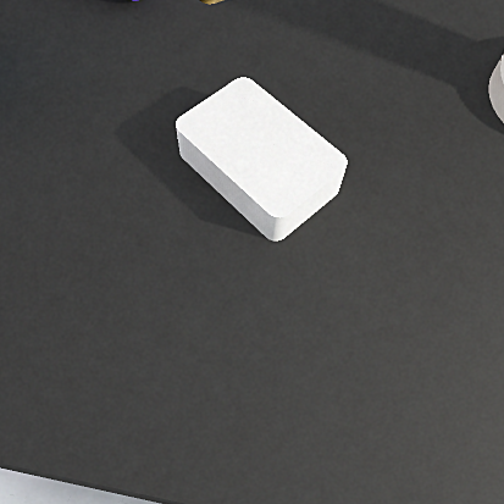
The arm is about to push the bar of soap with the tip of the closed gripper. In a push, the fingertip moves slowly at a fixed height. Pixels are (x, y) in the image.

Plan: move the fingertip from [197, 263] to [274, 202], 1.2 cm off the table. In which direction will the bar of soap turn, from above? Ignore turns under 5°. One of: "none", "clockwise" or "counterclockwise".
counterclockwise
